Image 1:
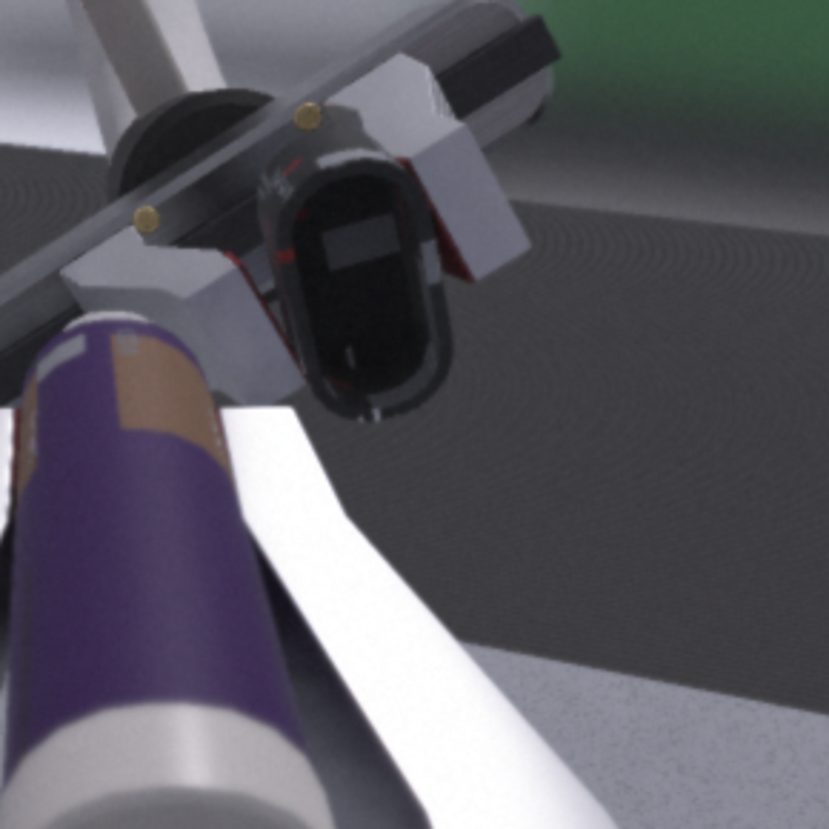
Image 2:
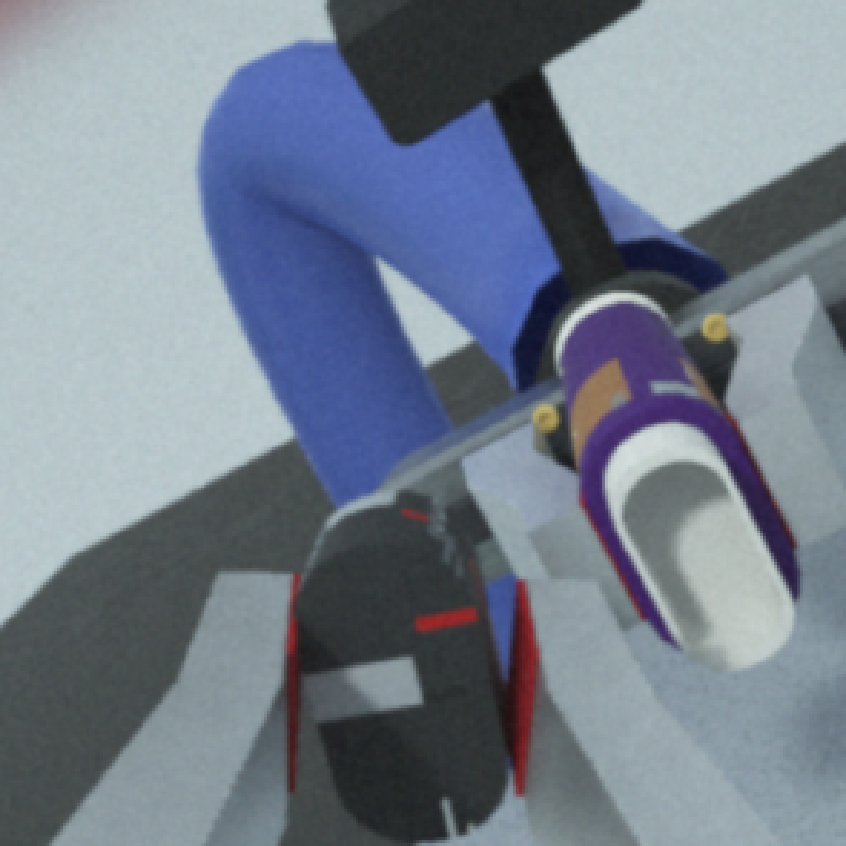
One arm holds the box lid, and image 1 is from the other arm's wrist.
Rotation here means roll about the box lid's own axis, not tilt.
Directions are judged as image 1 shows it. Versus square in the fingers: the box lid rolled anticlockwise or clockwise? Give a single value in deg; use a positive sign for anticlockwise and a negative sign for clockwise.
-15.1
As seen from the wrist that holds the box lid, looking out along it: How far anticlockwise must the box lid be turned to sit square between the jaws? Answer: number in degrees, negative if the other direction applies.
-15.1
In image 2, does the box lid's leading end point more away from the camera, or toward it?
away
